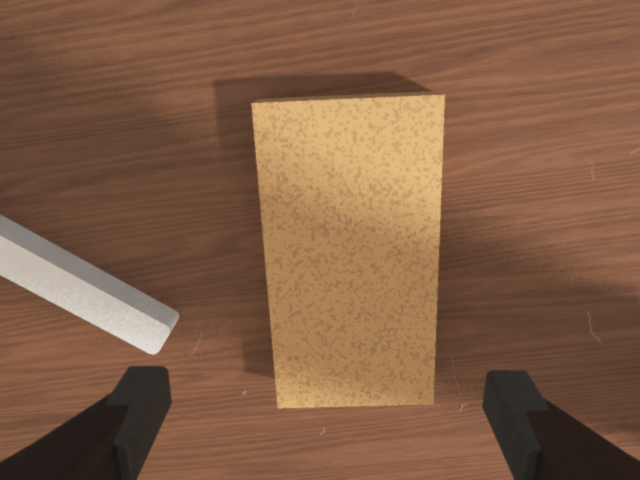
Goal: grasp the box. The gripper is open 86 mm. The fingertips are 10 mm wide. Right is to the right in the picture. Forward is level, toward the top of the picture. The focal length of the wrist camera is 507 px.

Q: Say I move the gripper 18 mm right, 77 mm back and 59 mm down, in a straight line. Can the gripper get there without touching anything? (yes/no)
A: yes

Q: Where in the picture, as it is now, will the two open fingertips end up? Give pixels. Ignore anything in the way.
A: (269, 455) and (468, 458)

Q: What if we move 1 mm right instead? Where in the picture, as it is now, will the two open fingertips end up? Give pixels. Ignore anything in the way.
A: (173, 384) and (487, 388)

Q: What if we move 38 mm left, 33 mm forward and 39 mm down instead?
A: (80, 226) and (342, 228)

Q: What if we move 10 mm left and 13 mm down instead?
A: (150, 359) and (438, 363)

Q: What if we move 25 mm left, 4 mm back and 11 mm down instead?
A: (100, 375) and (388, 378)

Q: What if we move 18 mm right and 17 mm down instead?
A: (246, 352) and (528, 356)
